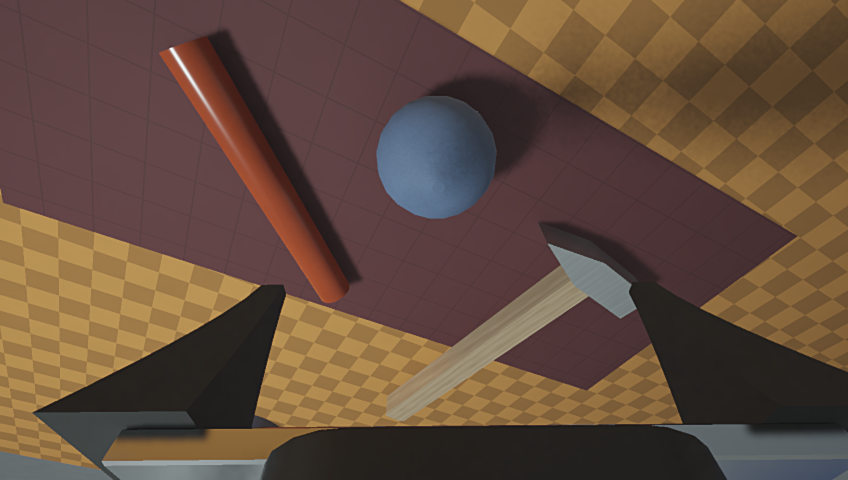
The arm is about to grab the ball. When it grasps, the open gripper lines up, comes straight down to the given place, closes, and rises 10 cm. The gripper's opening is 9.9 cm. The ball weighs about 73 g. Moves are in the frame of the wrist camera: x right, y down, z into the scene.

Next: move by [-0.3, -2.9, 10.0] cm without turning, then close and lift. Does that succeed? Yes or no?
No

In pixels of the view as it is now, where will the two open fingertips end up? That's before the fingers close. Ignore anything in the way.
[348, 212] and [525, 211]

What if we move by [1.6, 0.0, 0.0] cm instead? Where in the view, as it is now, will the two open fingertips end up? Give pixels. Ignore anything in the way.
[342, 289] and [688, 286]

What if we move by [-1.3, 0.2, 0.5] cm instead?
[248, 294] and [579, 291]
